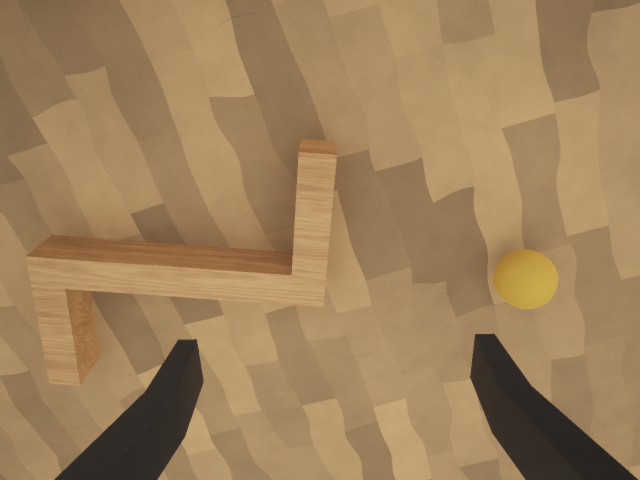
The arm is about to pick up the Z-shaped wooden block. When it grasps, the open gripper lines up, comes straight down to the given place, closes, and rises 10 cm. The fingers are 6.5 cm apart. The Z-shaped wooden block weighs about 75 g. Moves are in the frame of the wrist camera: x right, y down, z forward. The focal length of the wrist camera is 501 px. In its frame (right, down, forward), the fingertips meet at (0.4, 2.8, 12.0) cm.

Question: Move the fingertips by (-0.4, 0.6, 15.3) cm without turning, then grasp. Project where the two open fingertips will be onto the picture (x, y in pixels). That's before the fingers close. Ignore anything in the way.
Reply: (260, 304) and (379, 302)

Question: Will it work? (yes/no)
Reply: no
